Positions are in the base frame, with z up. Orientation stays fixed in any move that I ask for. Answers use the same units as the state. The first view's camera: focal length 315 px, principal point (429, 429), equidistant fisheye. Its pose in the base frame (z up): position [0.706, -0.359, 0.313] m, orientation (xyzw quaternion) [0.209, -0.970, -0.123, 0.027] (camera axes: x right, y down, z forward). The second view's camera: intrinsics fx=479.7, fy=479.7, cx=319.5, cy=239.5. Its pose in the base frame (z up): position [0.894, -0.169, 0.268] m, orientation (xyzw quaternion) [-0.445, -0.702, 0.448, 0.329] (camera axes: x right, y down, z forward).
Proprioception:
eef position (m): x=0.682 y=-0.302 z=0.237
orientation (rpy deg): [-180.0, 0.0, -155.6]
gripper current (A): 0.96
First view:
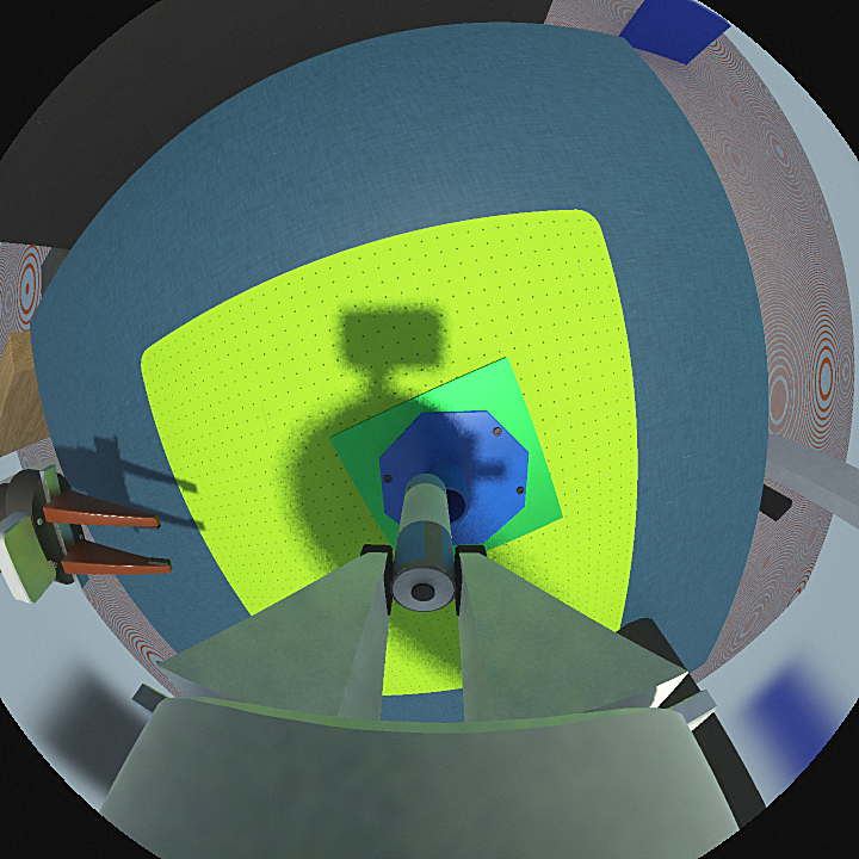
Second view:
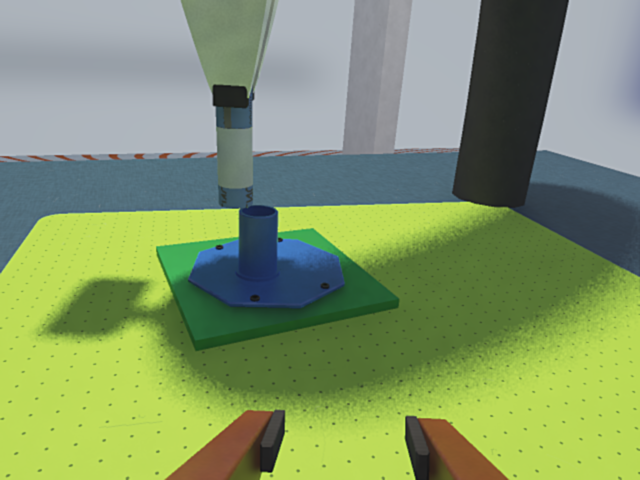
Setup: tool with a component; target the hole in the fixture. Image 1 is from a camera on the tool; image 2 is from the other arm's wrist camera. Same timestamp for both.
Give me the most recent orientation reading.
[-180.0, 0.0, -155.6]
